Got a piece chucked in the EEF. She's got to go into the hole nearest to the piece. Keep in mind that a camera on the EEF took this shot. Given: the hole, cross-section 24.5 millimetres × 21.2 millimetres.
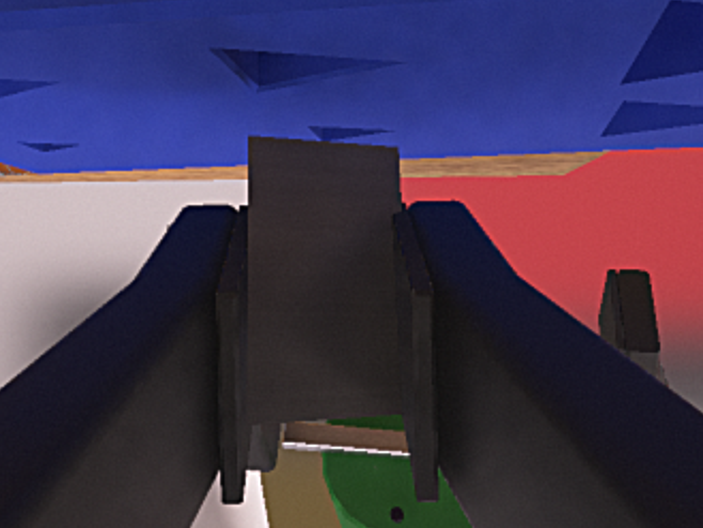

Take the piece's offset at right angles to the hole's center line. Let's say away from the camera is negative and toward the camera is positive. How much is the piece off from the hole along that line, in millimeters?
-7.6 mm

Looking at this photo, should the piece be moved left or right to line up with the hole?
It should be moved left.

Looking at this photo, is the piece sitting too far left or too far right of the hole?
It's sitting too far right.

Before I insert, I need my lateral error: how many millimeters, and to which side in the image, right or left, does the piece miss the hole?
1.4 mm, right
